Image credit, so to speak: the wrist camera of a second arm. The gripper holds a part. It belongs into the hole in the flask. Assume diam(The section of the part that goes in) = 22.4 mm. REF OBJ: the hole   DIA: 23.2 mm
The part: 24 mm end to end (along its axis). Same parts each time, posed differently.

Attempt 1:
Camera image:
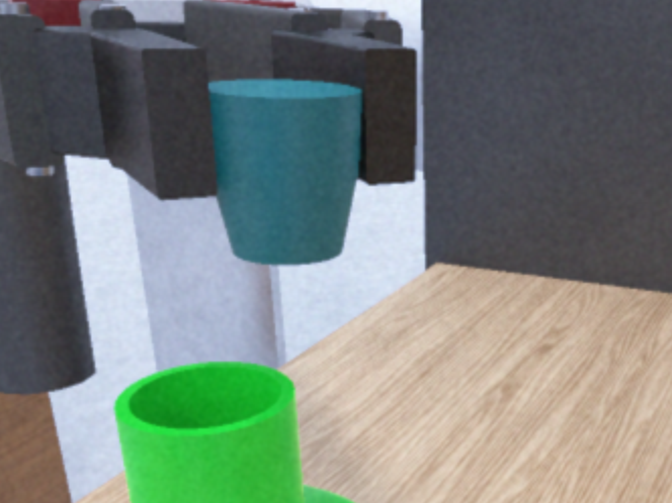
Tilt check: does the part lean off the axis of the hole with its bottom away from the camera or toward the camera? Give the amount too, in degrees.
0.5° toward
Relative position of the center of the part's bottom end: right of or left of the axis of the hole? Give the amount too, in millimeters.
15 mm right
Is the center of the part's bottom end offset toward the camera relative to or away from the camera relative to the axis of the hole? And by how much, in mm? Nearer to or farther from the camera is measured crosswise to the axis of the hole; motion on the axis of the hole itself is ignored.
8 mm away

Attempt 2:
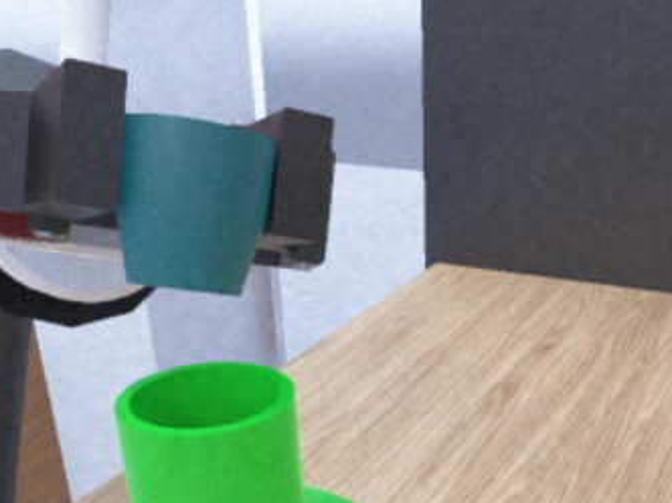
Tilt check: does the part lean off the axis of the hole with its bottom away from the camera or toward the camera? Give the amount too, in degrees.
17.7° toward
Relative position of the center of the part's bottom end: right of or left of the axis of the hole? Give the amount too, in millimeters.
1 mm left
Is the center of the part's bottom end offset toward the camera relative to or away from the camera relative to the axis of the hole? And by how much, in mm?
8 mm away

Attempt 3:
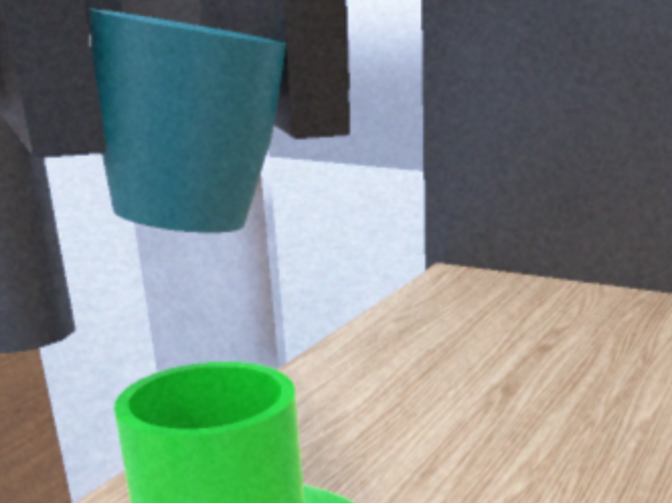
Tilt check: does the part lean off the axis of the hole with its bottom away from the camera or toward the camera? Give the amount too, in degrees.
1.5° toward
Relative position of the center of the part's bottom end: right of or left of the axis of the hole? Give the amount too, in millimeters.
0 mm
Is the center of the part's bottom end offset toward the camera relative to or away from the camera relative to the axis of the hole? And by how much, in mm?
6 mm toward

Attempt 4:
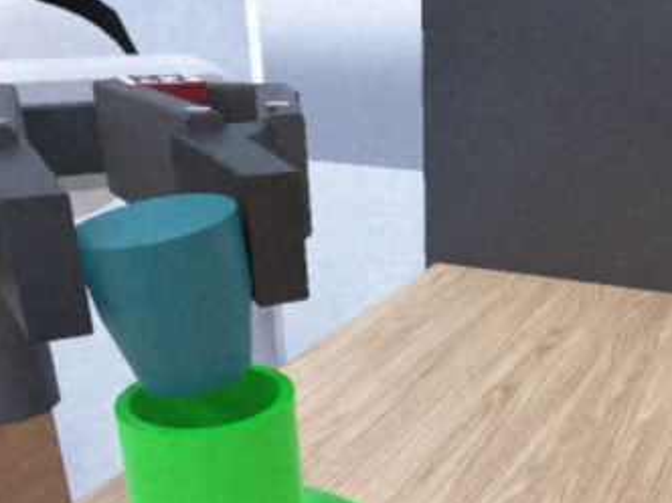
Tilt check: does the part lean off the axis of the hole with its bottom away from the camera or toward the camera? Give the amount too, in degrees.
1.3° away
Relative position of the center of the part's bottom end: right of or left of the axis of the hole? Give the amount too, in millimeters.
1 mm left
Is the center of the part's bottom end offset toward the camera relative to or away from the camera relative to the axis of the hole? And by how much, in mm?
2 mm away

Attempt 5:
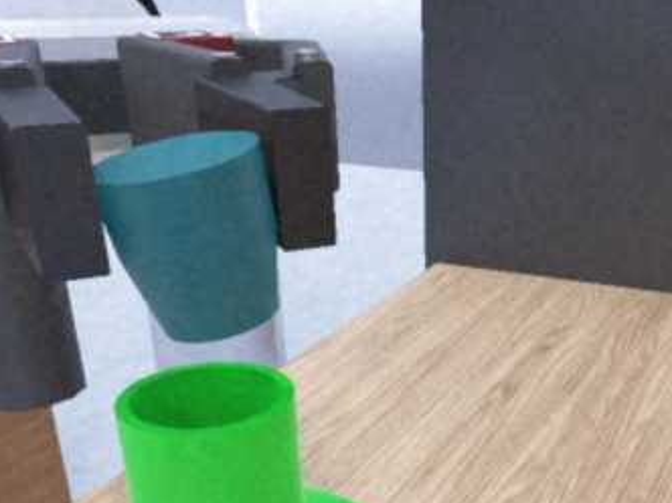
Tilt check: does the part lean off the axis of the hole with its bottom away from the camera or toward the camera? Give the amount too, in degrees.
2.1° away
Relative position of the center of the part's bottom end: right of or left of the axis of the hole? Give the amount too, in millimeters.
4 mm right
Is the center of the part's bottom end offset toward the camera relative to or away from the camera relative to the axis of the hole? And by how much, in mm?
1 mm toward

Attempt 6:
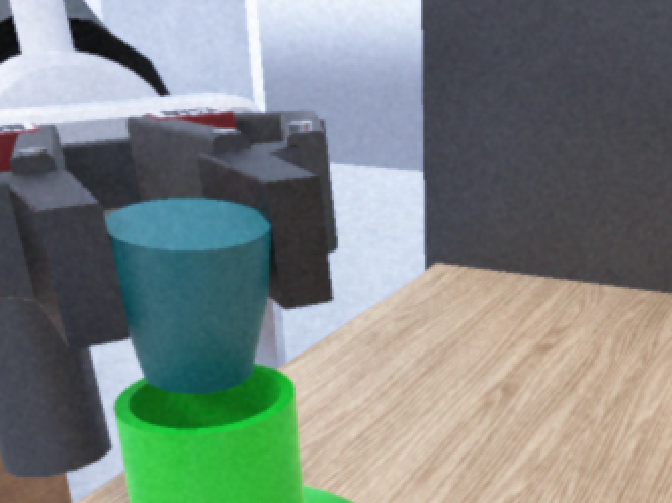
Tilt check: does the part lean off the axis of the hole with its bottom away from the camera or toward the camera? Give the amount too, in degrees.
4.5° away
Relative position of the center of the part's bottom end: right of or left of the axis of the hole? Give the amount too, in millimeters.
1 mm left
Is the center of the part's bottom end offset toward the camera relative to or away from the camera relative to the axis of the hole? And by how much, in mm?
7 mm away

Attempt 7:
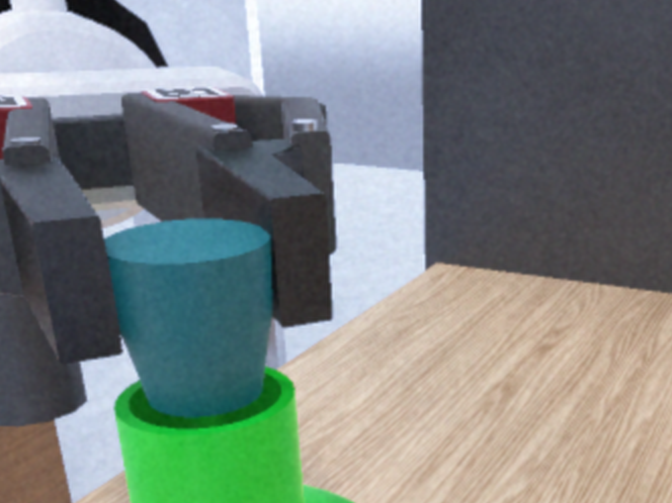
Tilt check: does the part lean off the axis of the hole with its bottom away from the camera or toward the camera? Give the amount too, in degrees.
0.0°
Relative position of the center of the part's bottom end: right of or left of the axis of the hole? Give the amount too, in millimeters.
0 mm
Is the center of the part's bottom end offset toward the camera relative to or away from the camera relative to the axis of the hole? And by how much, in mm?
0 mm

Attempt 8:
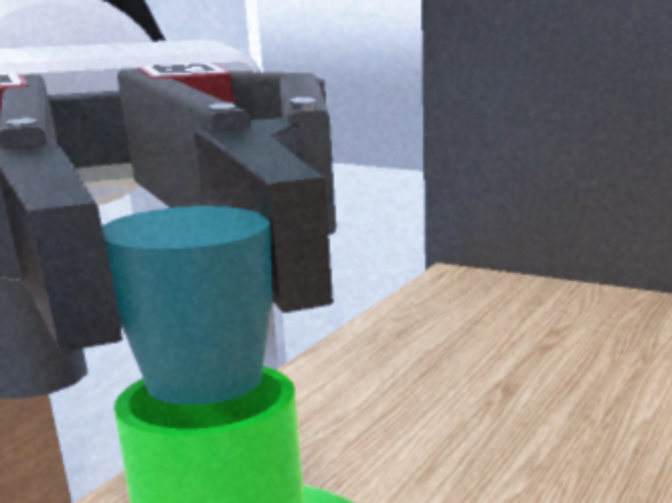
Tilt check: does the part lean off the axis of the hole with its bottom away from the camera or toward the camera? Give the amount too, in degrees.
0.2° toward
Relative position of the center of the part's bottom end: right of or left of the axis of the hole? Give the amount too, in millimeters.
0 mm
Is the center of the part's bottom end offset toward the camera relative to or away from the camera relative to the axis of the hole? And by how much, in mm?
0 mm
